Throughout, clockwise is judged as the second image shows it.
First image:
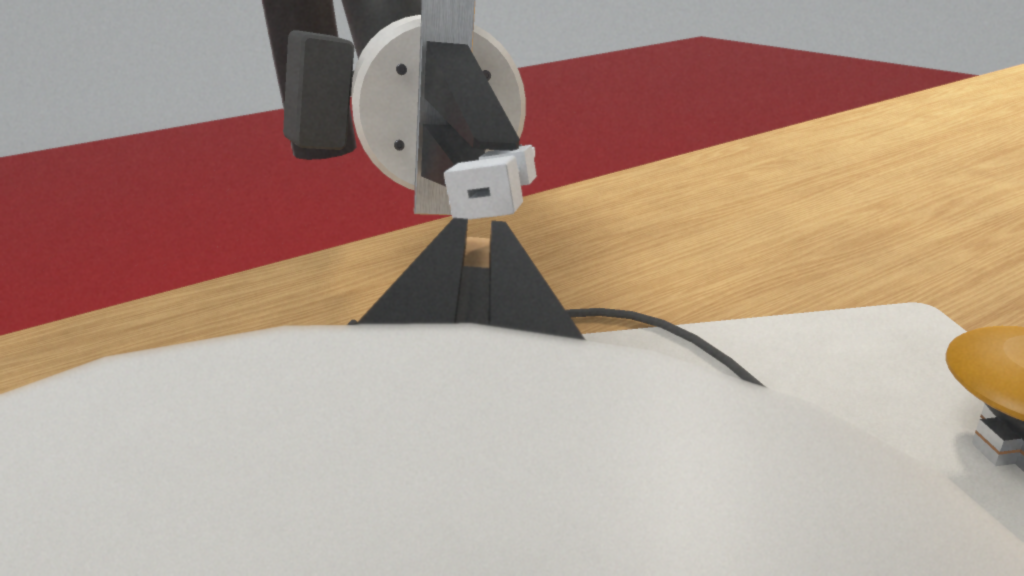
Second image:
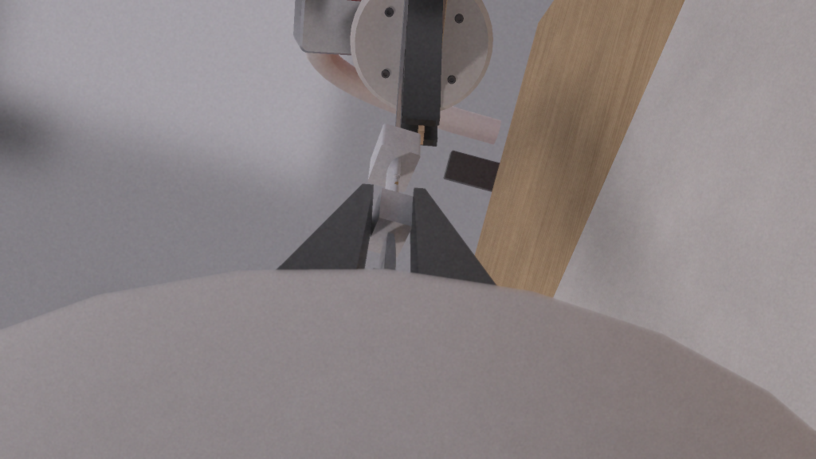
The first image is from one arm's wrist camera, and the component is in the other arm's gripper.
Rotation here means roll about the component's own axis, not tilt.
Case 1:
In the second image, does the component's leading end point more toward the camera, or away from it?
away

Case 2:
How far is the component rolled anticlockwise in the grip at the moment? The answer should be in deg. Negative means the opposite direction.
-14.7
